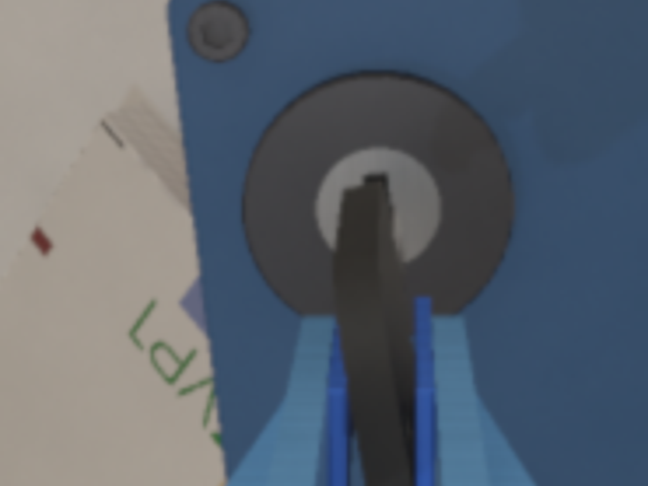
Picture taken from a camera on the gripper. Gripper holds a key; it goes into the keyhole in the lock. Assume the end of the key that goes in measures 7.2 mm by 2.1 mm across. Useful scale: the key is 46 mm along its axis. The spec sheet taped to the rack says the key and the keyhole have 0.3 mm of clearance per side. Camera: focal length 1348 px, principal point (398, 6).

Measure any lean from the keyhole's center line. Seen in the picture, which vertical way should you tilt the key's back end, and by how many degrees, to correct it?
Up, 4°

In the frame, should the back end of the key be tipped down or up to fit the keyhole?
up

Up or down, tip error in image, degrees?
Up 4°

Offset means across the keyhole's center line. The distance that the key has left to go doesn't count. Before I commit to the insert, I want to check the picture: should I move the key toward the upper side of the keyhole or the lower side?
Move it toward the lower side in the picture.

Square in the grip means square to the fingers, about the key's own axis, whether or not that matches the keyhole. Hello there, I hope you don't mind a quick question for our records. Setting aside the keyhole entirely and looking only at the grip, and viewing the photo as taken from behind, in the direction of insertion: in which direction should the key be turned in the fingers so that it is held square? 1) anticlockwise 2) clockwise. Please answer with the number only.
2

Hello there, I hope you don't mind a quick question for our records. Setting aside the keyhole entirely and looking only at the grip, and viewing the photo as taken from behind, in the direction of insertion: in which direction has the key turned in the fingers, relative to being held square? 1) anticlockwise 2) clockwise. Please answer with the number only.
1

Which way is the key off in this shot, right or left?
It's off to the right.

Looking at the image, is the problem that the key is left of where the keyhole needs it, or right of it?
It's right of it.

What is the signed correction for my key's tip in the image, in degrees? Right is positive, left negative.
-2°
